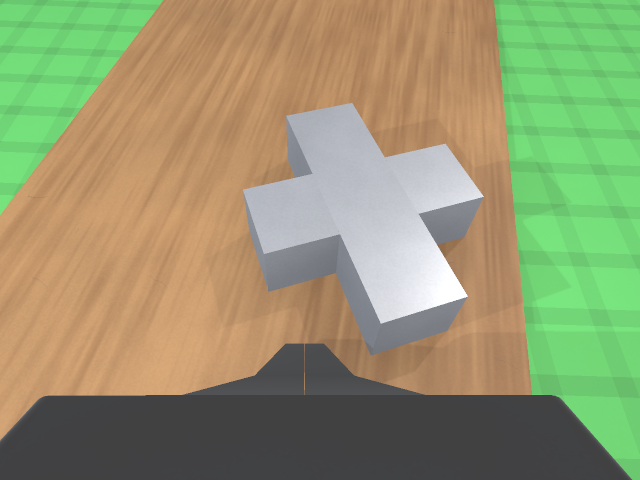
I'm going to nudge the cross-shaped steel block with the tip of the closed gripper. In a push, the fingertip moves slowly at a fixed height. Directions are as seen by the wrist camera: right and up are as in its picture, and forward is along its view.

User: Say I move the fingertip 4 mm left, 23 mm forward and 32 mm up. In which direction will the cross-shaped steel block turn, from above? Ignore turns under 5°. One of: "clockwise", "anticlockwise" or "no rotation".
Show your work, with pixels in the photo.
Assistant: The push goes from (304, 348) to (297, 246).
In the photo, it goes mostly up.
The center of mass is at (360, 214). Projected to the push's height, it's at (358, 227).
The push's line passes left of the center of mass.
Pushing up, left of the center of mass, turns it clockwise.
Answer: clockwise

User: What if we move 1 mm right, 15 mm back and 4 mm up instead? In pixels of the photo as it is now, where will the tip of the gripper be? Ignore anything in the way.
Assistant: (307, 346)
